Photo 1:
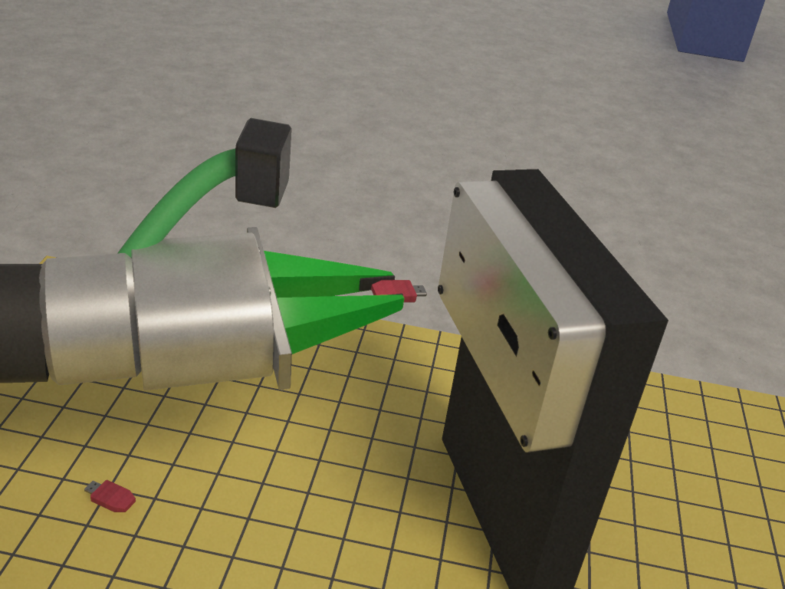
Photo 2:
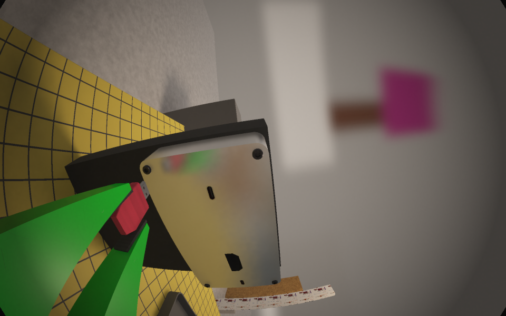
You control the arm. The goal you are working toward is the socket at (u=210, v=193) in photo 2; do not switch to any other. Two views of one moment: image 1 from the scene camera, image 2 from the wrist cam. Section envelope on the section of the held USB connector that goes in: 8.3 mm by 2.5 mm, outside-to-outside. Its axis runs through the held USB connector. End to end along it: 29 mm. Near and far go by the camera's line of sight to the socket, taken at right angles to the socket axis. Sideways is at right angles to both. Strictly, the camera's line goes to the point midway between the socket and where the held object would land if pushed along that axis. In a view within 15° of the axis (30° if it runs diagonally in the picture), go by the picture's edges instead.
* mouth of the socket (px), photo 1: [462, 257]
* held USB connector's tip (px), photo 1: [424, 290]
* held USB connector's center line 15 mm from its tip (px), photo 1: [398, 291]
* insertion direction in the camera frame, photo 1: [0.96, -0.07, 0.28]
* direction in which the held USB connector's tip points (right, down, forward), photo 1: [0.95, -0.02, 0.32]
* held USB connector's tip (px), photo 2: [145, 187]
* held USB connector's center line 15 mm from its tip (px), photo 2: [133, 204]
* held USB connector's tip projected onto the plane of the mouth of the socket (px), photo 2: [155, 176]
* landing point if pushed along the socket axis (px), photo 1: [445, 289]
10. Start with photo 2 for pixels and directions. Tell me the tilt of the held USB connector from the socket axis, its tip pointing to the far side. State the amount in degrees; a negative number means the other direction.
2
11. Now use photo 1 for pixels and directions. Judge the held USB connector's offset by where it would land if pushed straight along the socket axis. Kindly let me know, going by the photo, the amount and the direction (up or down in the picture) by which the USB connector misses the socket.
Down, 17 mm
